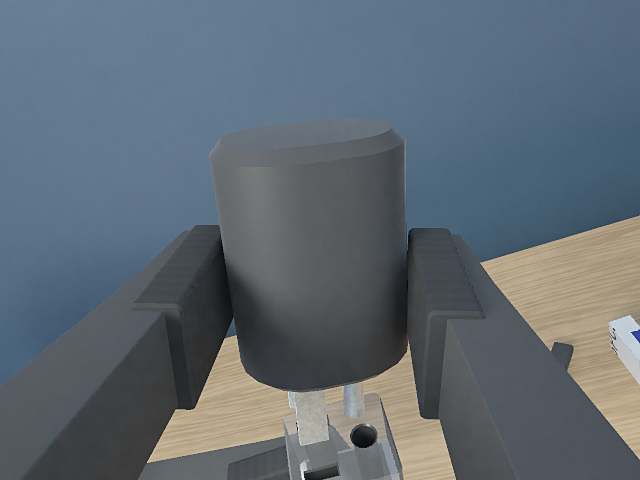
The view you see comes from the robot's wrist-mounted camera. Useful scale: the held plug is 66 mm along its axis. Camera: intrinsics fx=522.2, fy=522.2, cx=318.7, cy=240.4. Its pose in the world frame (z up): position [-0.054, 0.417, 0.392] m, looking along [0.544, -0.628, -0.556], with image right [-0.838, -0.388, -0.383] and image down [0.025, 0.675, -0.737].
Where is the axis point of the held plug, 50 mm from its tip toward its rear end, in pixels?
[312, 212]

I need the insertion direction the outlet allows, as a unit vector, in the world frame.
[0.19, 0.09, -0.98]

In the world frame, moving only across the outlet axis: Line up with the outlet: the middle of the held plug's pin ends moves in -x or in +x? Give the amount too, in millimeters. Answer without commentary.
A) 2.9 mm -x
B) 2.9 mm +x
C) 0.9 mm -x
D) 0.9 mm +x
A

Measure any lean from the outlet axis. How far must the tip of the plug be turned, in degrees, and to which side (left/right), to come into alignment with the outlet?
8.7 degrees, right

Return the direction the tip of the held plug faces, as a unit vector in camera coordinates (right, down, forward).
[0.08, 0.93, 0.36]

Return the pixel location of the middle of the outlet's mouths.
[338, 441]

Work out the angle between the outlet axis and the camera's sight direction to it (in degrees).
33.1°

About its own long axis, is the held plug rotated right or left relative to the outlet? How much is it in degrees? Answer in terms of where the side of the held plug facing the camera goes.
Right, 5.5°

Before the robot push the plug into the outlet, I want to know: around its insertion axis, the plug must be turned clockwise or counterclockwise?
Clockwise

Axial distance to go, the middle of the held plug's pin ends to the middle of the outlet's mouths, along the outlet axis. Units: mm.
3.5 mm

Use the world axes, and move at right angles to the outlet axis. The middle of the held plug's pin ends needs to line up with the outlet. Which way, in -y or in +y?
+y

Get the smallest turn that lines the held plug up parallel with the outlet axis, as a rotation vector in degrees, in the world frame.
[-16, -1, -3]

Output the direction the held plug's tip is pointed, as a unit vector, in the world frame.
[0.16, 0.37, -0.92]

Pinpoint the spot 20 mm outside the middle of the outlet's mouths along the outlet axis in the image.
[323, 387]

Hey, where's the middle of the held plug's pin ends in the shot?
[330, 417]

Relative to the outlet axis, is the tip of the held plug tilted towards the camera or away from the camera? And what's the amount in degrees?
Towards, 13.8°

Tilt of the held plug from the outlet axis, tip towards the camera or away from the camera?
Towards

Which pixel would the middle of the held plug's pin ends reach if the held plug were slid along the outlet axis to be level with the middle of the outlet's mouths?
[332, 426]

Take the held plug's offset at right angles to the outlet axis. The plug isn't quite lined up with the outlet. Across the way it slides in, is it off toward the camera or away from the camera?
away

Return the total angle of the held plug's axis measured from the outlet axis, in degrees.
16.3°
